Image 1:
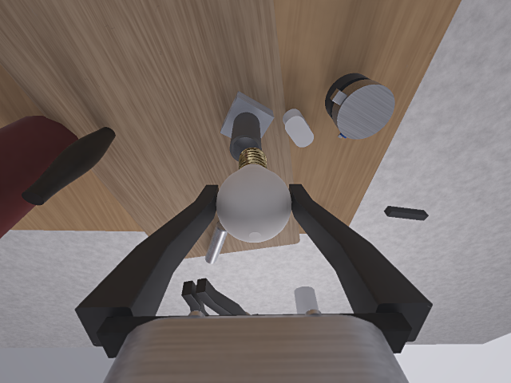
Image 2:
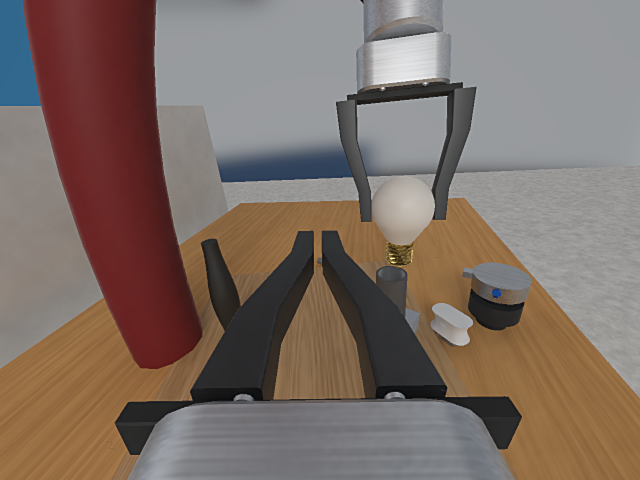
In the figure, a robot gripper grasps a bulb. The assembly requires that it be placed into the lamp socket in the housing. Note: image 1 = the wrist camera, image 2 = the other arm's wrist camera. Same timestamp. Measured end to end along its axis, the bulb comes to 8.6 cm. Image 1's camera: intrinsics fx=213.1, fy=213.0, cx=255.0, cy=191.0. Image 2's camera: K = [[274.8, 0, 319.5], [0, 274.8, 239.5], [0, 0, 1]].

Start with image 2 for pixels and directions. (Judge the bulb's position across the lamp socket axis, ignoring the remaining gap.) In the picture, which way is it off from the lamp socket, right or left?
right

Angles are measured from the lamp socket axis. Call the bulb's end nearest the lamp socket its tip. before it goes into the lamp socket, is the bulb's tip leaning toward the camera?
no

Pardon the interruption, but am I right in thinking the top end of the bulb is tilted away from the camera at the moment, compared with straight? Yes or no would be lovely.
No

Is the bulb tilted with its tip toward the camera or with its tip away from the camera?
It's tilted 4° with its tip away from the camera.
